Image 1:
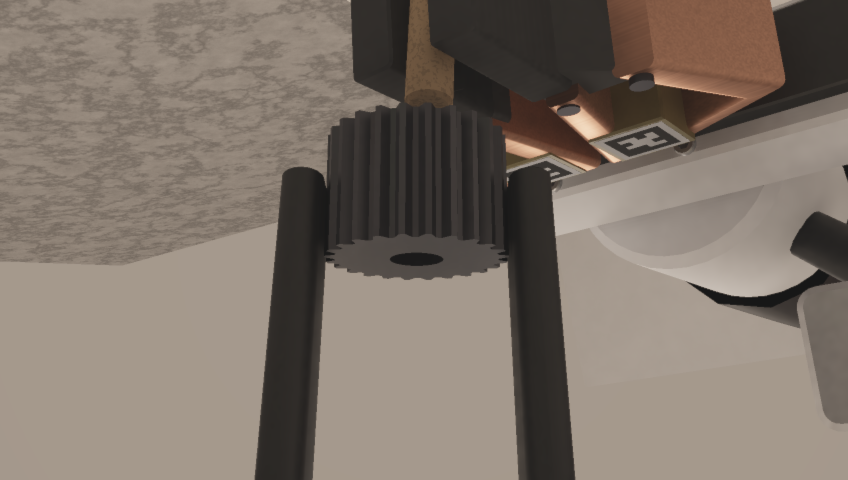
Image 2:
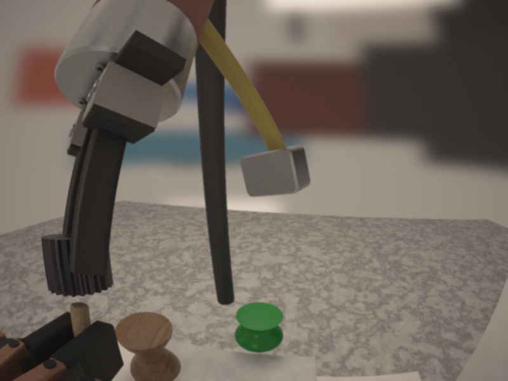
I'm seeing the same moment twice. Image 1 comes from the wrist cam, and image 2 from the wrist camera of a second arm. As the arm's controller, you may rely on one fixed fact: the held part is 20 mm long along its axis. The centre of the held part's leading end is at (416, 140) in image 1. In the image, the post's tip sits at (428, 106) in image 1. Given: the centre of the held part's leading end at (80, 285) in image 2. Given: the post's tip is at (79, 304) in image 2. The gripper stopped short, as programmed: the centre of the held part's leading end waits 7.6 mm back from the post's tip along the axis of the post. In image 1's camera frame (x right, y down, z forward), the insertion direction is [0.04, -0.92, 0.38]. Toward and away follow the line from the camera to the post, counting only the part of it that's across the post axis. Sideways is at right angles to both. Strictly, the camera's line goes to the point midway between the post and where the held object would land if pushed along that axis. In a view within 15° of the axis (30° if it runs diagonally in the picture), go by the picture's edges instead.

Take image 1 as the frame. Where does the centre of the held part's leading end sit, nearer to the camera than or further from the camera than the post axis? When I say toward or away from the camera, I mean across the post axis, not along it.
Nearer

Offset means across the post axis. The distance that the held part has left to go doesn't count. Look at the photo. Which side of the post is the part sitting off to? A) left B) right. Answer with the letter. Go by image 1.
A

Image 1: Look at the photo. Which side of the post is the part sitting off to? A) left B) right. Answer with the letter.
A

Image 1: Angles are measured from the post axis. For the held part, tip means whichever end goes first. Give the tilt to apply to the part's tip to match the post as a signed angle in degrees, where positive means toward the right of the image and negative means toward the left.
+2°

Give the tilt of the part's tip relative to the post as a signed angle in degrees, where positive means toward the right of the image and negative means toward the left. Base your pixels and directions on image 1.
-2°

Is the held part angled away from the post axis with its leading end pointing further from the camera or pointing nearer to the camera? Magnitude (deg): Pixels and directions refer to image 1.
Nearer, 7 degrees

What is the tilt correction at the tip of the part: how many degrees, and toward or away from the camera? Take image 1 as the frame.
7° away from the camera
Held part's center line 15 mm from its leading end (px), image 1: (416, 229)
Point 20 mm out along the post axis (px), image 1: (424, 215)
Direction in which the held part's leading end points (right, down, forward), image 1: [0.00, -0.96, 0.27]
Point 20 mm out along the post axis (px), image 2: (76, 254)
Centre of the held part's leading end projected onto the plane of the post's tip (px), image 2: (82, 303)
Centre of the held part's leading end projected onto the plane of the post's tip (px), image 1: (418, 100)

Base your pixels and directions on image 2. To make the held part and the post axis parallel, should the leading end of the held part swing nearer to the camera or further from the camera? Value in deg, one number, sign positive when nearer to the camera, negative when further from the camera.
3

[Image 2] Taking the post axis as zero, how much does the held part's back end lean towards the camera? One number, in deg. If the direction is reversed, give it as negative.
3

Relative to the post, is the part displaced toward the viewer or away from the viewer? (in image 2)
Away from the viewer
